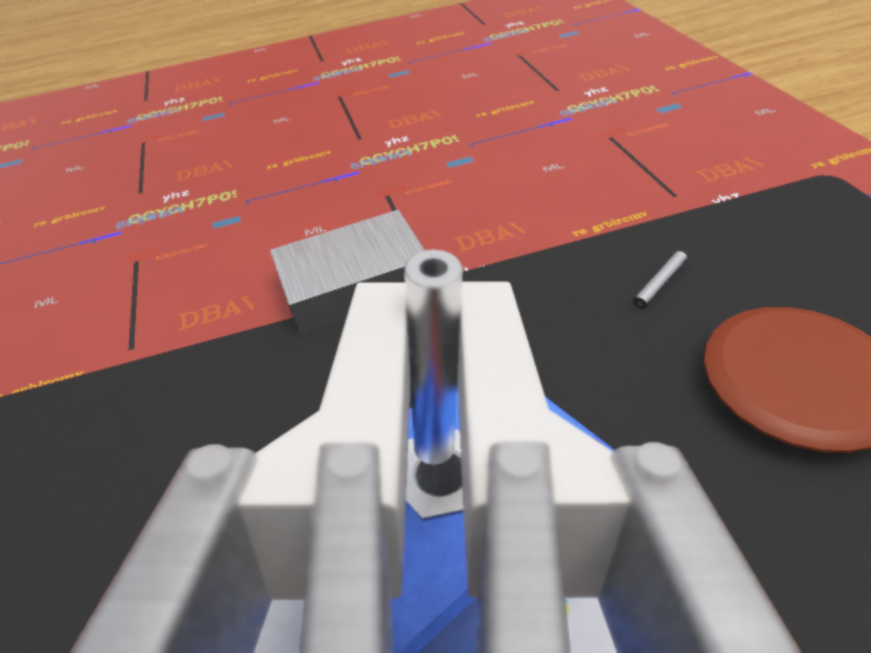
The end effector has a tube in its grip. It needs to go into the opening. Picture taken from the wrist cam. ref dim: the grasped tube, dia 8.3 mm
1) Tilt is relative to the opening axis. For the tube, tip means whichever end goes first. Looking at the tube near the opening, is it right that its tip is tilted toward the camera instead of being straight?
No
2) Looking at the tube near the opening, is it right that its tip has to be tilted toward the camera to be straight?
Yes
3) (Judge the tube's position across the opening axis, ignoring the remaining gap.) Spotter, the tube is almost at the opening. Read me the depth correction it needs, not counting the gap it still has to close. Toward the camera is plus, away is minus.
+1.6 mm
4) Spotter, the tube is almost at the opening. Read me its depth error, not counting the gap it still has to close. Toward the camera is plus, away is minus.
-1.6 mm
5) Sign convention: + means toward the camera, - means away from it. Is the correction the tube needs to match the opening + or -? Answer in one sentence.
The correction is +.
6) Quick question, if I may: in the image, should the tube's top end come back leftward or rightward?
It should come back 5° leftward.
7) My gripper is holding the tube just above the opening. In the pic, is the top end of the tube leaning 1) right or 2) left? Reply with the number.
1
